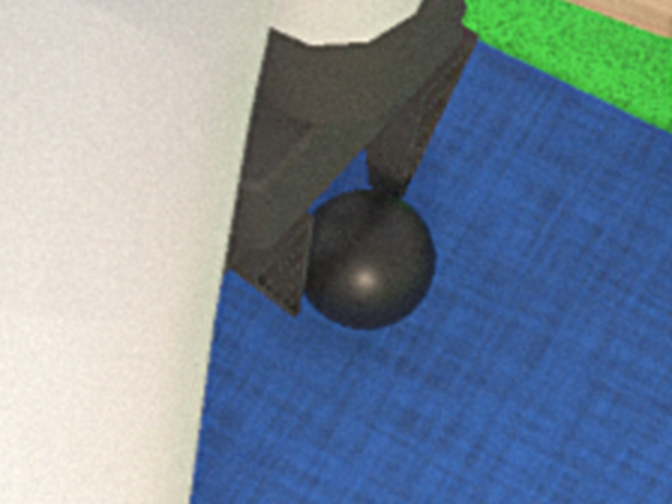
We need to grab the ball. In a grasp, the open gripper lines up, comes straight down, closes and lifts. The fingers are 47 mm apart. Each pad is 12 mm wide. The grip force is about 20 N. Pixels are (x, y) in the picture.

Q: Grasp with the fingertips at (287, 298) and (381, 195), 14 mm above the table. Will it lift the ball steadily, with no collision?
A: Yes
